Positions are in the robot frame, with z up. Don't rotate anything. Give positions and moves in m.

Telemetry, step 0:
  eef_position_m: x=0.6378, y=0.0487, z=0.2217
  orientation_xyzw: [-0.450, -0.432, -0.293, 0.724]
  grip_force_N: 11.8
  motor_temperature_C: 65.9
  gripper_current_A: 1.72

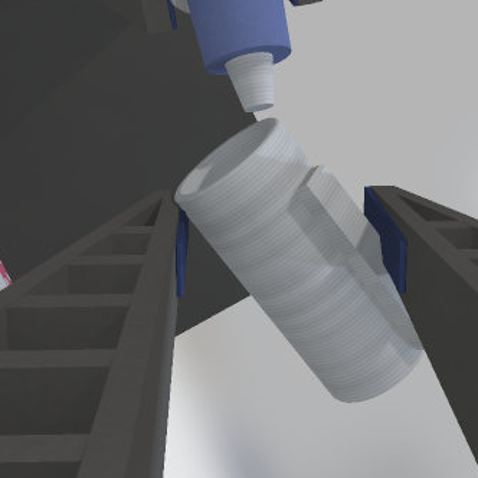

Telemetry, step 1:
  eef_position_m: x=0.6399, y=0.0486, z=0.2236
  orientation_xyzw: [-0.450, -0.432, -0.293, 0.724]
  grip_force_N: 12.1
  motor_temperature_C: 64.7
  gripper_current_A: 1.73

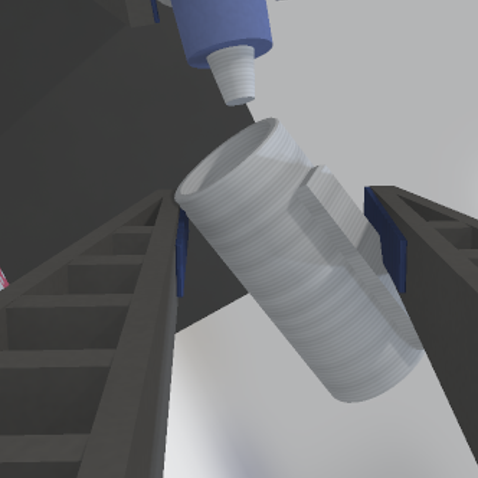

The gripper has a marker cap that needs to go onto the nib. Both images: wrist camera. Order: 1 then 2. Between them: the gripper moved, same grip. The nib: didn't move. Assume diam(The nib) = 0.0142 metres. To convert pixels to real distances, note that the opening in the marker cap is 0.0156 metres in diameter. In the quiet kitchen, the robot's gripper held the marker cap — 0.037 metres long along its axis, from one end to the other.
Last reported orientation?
[-0.450, -0.432, -0.293, 0.724]
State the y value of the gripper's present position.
0.0486 m
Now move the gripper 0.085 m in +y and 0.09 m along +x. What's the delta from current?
x=0.0900, y=0.0850, z=0.0000
